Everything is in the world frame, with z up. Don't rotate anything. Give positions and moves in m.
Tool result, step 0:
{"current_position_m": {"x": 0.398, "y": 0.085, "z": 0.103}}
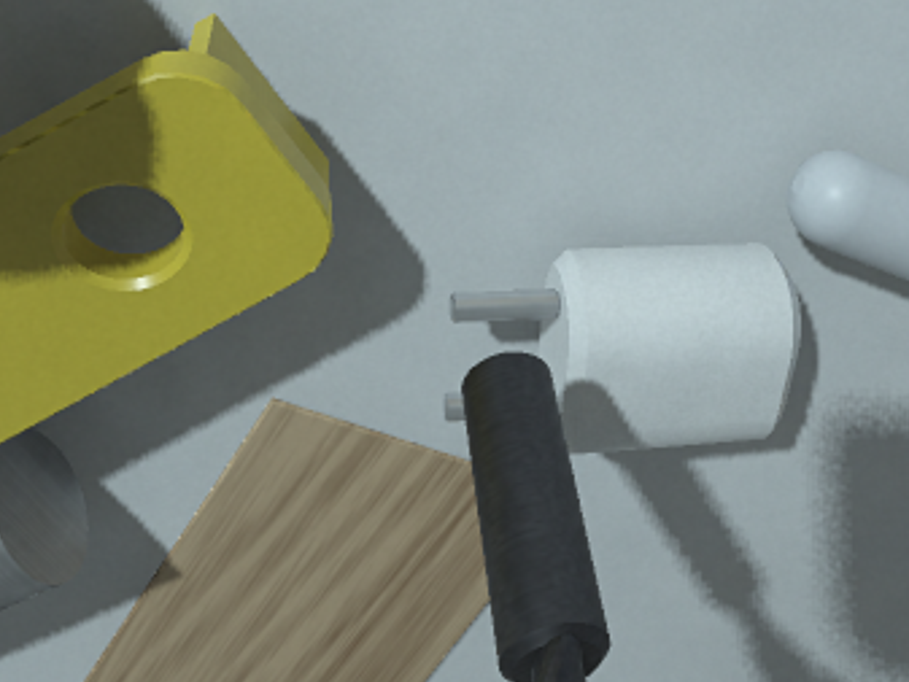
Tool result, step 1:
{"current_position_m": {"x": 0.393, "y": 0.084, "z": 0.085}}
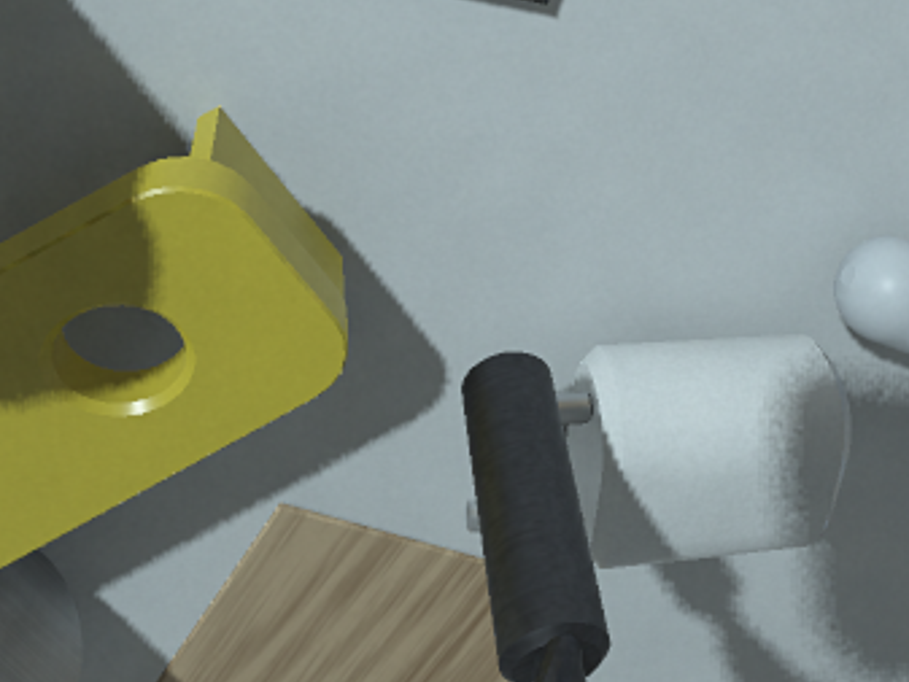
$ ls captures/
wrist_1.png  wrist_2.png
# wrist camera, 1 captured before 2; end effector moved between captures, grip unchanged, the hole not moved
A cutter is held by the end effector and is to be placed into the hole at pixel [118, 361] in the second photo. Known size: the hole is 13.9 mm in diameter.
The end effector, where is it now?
{"x": 0.393, "y": 0.084, "z": 0.085}
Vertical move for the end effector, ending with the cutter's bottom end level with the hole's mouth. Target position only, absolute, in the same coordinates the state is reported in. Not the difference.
{"x": 0.393, "y": 0.084, "z": 0.083}
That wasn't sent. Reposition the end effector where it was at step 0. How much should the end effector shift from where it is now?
{"x": 0.005, "y": 0.001, "z": 0.018}
